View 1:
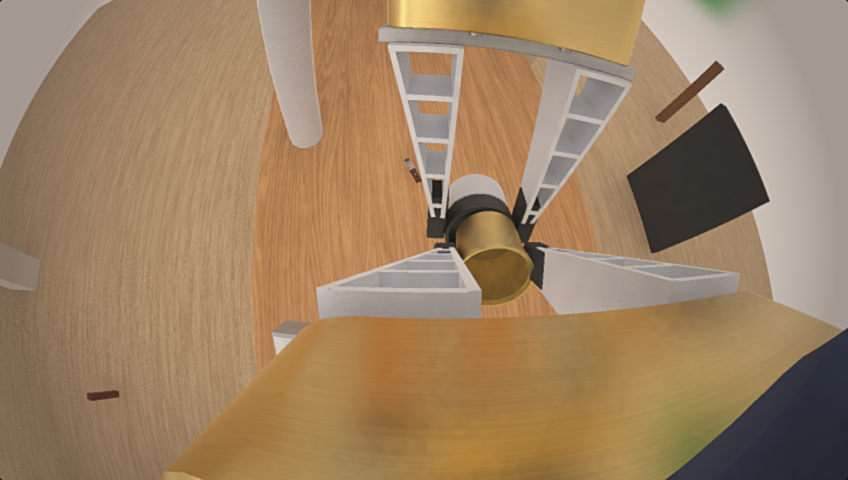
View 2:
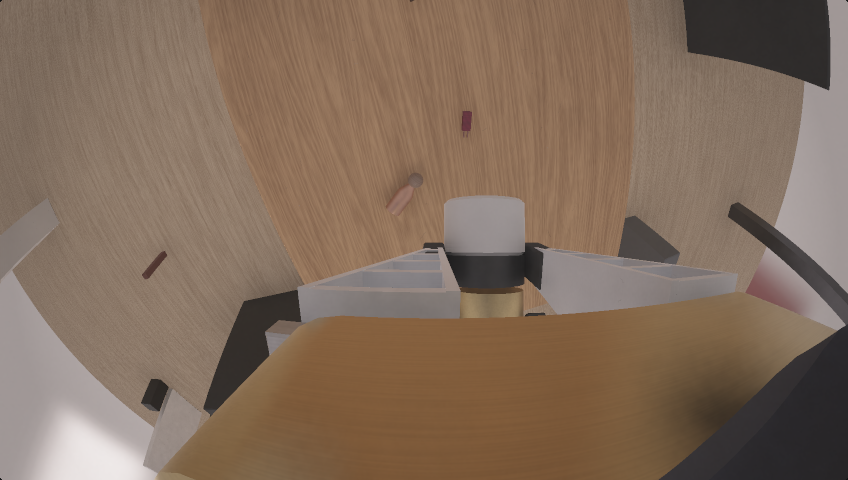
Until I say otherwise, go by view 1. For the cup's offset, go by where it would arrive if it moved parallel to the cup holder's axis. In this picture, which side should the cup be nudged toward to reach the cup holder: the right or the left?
It should be nudged toward the left.
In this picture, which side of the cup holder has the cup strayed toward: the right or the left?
It has strayed toward the right.
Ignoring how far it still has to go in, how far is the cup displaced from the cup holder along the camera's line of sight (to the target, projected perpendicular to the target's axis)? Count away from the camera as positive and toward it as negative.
-1.9 mm
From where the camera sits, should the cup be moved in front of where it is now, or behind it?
behind
